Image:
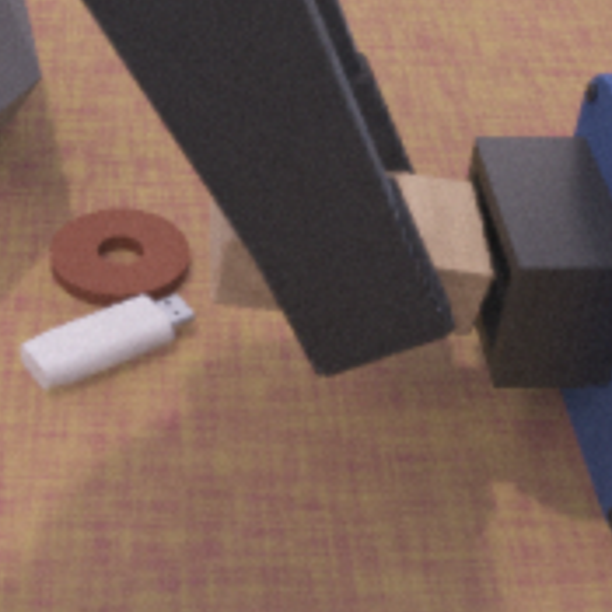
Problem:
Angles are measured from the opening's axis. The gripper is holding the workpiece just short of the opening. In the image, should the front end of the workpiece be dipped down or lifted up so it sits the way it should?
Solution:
up

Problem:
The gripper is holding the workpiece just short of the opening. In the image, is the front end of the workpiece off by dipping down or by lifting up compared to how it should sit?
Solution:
down

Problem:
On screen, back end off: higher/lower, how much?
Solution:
Higher, 7.9°

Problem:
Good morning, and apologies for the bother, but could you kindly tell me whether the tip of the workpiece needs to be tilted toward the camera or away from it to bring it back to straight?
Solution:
Toward

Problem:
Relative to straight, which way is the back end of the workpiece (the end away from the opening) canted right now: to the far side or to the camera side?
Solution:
Camera side

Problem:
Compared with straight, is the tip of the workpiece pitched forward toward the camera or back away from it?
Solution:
The tip is pitched back away from the camera.
